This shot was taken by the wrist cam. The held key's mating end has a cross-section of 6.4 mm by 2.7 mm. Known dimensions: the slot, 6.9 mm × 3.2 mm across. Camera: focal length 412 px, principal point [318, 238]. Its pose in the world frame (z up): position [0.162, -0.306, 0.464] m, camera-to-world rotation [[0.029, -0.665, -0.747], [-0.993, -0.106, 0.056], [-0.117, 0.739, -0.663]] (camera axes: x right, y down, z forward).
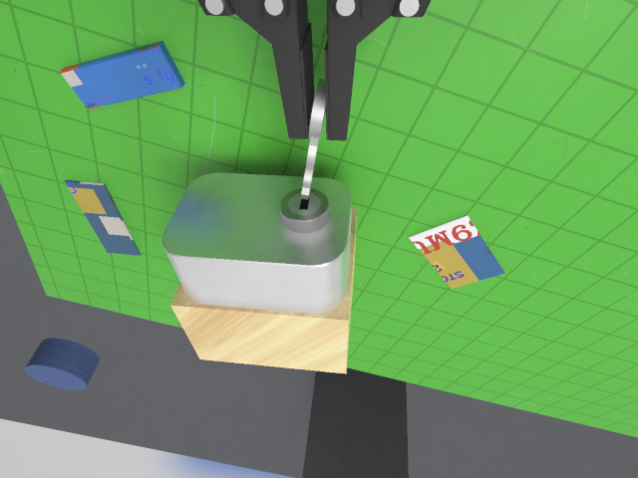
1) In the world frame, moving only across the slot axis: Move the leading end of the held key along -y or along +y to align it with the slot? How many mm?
0 mm
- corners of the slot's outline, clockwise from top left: [301, 197], [309, 197], [307, 210], [299, 209]
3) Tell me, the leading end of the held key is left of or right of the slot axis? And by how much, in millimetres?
0 mm
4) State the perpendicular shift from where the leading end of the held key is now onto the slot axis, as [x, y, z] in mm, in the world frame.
[0.0, -0.1, 1.7]
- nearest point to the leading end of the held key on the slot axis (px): [304, 200]
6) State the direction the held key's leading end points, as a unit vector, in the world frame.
[-0.97, 0.11, 0.19]
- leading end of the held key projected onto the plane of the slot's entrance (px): [304, 200]
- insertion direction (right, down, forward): [0.03, 0.67, 0.74]
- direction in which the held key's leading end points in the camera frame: [-0.16, 0.78, 0.60]
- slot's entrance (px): [304, 203]
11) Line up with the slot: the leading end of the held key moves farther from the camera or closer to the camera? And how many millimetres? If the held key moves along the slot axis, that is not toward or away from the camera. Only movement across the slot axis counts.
closer, 2 mm
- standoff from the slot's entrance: 1 mm
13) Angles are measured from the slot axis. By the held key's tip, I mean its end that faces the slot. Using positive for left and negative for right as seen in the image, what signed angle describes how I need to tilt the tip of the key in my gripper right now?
-12°
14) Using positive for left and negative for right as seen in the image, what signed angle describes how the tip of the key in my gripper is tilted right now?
12°
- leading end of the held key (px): [304, 197]
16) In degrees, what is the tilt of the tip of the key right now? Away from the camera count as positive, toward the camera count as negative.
-9°
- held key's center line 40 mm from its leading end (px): [322, 92]
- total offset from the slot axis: 2 mm
